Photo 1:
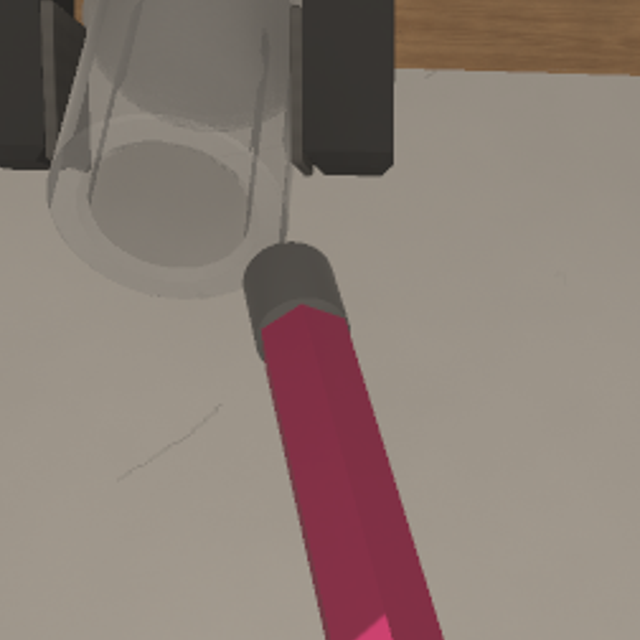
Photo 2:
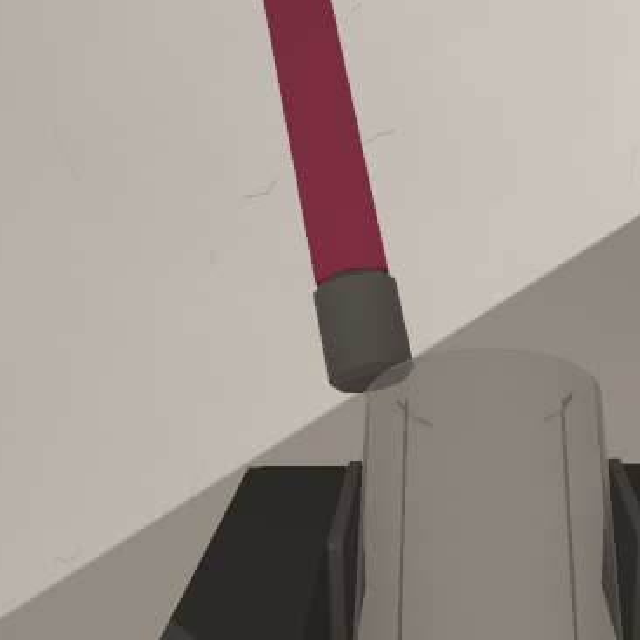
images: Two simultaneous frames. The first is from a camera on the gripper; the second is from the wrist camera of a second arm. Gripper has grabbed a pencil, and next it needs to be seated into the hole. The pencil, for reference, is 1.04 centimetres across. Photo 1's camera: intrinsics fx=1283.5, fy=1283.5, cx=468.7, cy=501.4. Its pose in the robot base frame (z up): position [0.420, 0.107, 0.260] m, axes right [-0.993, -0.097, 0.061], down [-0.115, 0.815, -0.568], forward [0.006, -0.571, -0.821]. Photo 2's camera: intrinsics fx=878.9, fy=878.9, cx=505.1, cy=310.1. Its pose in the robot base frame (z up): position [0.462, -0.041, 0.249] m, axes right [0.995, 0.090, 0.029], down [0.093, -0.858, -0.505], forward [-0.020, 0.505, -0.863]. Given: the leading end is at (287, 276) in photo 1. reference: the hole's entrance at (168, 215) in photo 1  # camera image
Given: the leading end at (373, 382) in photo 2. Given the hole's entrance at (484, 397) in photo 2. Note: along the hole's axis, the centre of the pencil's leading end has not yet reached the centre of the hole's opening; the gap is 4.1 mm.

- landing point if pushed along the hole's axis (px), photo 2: (371, 414)

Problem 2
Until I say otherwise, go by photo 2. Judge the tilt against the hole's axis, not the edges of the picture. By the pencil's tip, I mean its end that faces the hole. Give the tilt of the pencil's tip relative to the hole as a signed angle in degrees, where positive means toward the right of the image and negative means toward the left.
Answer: +13°

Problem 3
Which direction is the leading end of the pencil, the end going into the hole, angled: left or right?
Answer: right
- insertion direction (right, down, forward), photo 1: [-0.02, -0.80, 0.60]

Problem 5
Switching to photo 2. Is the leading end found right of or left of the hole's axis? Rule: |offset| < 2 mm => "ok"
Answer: left
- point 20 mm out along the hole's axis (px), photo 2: (482, 248)
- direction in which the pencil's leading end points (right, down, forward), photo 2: [0.23, 0.93, -0.29]

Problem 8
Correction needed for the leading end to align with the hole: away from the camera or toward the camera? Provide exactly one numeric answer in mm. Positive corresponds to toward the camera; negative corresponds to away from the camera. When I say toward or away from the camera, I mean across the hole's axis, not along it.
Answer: 5.7
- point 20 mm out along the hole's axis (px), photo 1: (145, 343)
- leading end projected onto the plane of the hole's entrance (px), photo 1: (289, 252)

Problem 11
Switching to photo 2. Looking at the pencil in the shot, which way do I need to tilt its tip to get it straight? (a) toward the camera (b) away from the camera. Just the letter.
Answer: a

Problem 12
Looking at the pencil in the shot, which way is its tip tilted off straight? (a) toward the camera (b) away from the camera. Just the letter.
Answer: b
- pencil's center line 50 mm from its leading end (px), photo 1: (369, 589)
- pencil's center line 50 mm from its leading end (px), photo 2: (305, 36)
